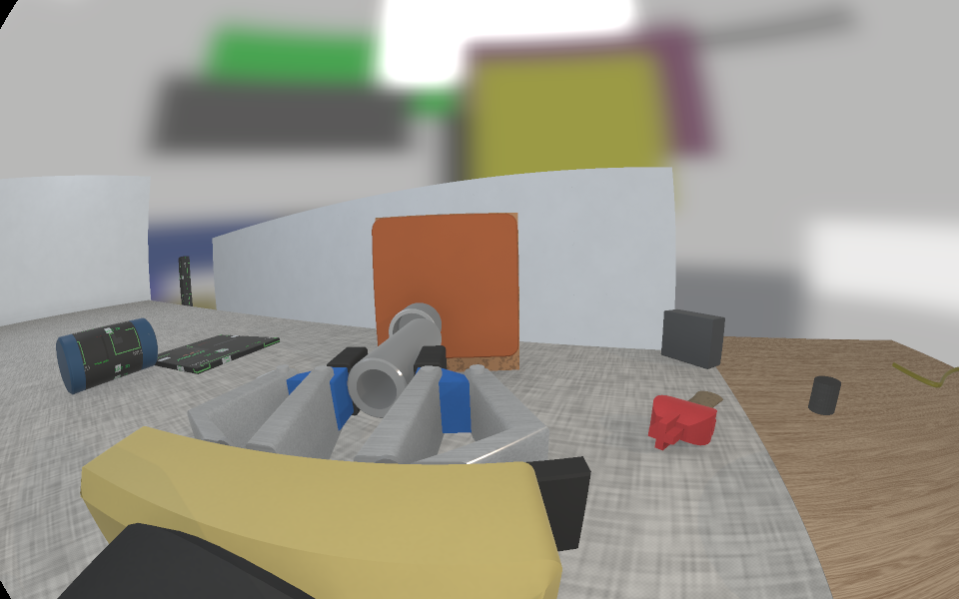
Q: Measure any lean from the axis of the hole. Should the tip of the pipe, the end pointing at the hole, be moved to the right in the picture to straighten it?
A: No
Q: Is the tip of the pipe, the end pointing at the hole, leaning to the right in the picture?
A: Yes
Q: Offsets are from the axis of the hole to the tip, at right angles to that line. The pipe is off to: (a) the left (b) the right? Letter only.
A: b
